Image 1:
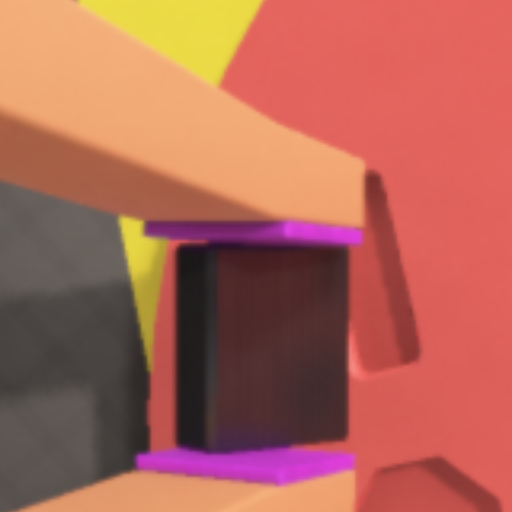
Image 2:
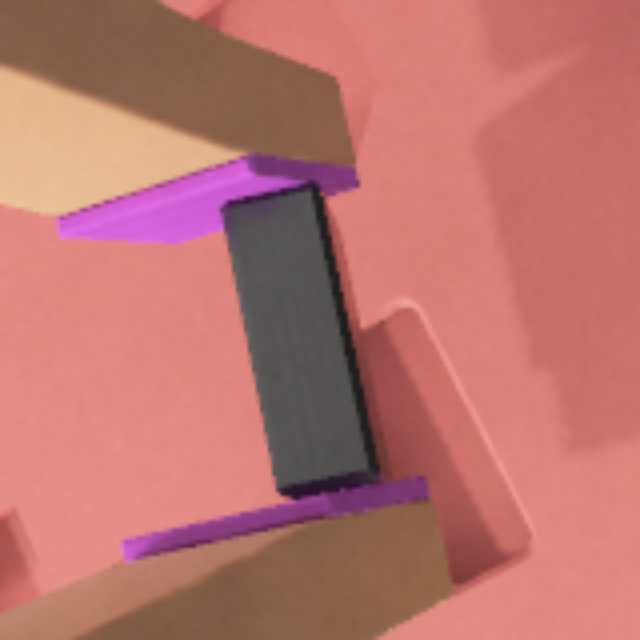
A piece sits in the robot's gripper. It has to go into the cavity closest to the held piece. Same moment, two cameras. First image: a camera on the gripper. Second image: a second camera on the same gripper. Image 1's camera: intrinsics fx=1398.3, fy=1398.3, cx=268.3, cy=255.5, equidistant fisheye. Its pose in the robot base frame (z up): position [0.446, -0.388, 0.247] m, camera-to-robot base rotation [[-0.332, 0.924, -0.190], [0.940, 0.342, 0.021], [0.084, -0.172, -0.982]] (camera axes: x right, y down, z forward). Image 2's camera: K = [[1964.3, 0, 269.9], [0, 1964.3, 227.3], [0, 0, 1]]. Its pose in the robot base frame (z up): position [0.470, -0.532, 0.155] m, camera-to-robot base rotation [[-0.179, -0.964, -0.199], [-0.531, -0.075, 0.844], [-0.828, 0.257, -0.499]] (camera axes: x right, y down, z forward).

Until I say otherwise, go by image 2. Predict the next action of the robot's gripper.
Swing the piece's tail end 5° down in the image and 18° away from the camera, pivoting on its leading end. Roll it 15° counterclockwise, as seen from its tail end. Move the piece 8.2 mm down in the image and 5.4 mm toward the camera. Then guide it straight in.
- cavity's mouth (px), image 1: (365, 274)
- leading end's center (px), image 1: (331, 341)
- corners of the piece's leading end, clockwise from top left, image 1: (315, 251), (350, 251), (348, 434), (314, 428)
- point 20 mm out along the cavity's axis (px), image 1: (292, 274)
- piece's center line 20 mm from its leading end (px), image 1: (213, 347)
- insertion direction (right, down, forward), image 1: [0.56, 0.01, 0.83]
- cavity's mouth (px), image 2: (426, 444)
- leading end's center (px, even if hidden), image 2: (321, 364)
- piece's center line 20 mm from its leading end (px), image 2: (302, 341)
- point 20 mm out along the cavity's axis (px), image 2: (355, 448)
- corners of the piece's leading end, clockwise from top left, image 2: (261, 250), (332, 235), (384, 481), (310, 496)
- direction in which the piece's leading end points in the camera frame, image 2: [0.11, 0.17, 0.98]
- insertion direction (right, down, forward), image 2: [0.41, 0.08, 0.91]
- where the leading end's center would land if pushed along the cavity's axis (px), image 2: (377, 366)
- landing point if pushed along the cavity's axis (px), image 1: (385, 337)
